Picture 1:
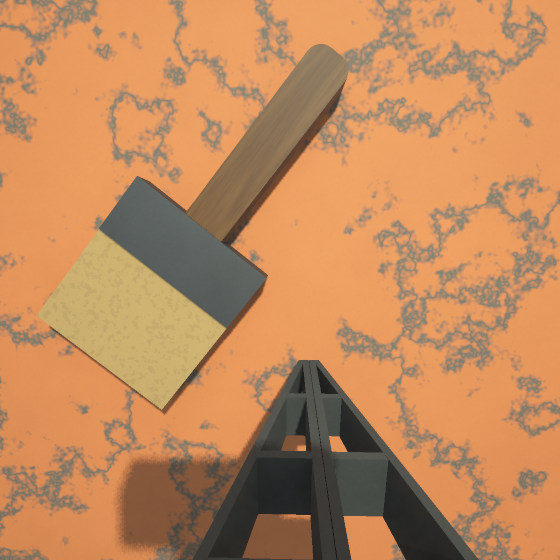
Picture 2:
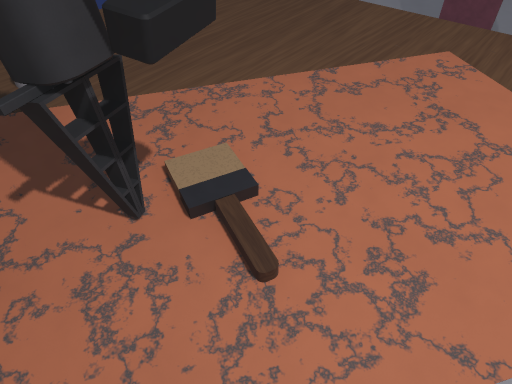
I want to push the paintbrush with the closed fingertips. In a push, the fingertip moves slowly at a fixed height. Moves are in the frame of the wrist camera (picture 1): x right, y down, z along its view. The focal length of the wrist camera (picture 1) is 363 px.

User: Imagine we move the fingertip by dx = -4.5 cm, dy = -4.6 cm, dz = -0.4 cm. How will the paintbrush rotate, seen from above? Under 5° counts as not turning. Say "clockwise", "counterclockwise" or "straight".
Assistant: straight
